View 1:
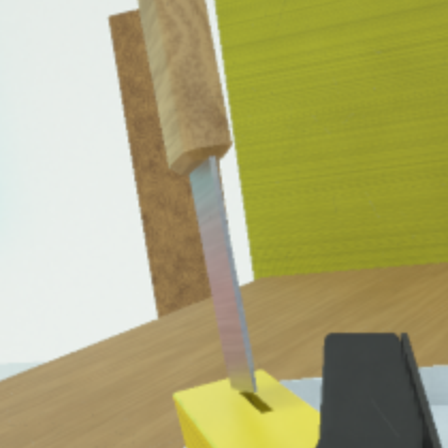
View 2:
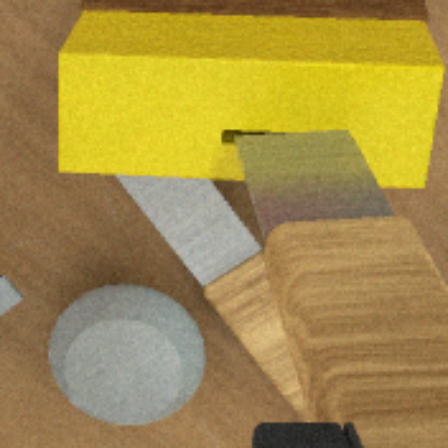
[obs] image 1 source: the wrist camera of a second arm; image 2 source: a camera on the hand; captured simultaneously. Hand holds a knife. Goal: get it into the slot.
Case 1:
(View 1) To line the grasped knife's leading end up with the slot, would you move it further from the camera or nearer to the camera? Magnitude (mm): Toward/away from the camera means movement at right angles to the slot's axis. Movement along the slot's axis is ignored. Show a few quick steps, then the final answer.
View 1: tip at (243, 390), slot at (255, 400)
View 2: tip at (290, 134), slot at (282, 139)
Let g be the gap along the axis, d the offset away from view 1's camera, and s the offset to the right in view 1
s ≈ -1.9 mm
In view 1 it looks 2.7 mm out along the axis: 0.97 g + 0.25 d = 2.7
In view 2 it looks 1.6 mm across the axis (right is positive): 0.96 d - 0.28 s = 1.6
Solving: g = 2.5 mm, d = 1.1 mm
Final answer: 1.1 mm nearer
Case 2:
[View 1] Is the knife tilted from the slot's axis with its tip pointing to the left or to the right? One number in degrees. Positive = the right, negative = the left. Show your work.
Tip at (243, 390)
50 mm back along its center line: (199, 157)
If it were straight, that would be at (190, 156)
The difference has a component of 9.3 px to the right
At about 4.85 px/mm, that's 9.3 / 4.85 = 1.9 mm
Its rear end leans asin(1.9 / 50) = 2° that way, so its tip points to the left
Final answer: -2
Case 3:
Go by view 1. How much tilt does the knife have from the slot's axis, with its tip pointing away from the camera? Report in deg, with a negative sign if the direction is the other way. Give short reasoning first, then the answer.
If it were straight, the knife would be seen about 76° from end-on
It's seen about 85° from end-on
Its rear end leans 85 - 76 = 9° further from the camera, so its tip points nearer to the camera
Final answer: -9
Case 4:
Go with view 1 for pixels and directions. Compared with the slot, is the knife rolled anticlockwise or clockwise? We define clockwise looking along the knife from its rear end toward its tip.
Anticlockwise
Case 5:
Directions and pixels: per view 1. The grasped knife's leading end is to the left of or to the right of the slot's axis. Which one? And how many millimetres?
1.9 mm left
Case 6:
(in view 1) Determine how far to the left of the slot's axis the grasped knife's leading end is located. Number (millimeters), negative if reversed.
1.9
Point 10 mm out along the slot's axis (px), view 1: (245, 356)
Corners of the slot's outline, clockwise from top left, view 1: (238, 392), (249, 389), (274, 410), (261, 413)
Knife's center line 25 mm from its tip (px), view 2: (312, 187)
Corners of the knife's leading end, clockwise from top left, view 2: (234, 136), (347, 129), (347, 132), (234, 139)
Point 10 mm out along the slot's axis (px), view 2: (282, 155)
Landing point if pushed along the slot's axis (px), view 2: (290, 130)
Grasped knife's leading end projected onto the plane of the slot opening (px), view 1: (246, 401)
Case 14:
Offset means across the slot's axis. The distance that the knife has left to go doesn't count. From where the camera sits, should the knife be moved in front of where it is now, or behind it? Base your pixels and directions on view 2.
behind
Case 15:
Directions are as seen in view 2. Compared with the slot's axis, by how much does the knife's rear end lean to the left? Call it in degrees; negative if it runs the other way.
-8
